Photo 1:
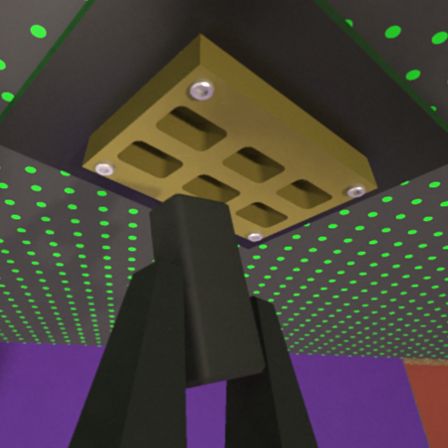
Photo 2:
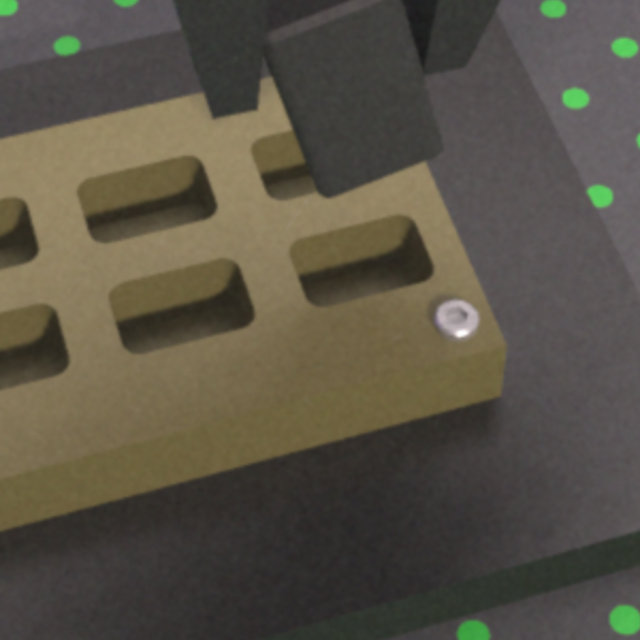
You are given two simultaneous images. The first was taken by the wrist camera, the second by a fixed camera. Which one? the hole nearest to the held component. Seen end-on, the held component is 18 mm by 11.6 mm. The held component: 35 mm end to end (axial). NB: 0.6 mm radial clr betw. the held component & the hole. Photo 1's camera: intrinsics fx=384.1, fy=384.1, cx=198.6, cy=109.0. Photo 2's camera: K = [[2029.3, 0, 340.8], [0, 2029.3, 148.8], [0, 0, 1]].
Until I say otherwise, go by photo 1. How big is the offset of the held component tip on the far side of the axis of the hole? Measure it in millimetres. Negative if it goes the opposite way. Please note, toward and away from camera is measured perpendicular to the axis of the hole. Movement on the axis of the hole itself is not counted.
-1.3
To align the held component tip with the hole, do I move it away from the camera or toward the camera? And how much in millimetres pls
away, 1.3 mm
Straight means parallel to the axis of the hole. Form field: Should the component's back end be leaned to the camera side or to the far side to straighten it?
The back end should be leaned 8° to the camera side.
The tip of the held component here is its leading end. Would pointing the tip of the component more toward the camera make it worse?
Yes
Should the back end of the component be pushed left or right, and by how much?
Left, 10°
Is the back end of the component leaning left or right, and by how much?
Right, 10°
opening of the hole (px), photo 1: (191, 130)
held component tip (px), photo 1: (189, 205)
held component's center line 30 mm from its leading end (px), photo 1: (213, 348)
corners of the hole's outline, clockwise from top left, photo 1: (152, 126), (180, 103), (230, 133), (201, 153)
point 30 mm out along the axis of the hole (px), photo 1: (189, 226)
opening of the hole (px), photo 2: (361, 260)
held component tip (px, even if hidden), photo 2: (372, 149)
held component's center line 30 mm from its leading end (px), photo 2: (324, 10)
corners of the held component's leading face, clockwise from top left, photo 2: (306, 144), (416, 101), (440, 153), (327, 198)
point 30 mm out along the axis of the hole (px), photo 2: (363, 123)
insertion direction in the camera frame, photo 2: [0.00, 0.64, 0.76]
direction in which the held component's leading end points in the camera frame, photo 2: [0.21, 0.57, 0.80]
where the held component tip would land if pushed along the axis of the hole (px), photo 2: (370, 263)
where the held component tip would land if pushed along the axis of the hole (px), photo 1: (191, 127)
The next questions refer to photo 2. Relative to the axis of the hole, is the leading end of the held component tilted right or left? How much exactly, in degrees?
right, 12°
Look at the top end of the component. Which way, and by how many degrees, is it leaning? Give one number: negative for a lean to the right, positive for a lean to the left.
+12°
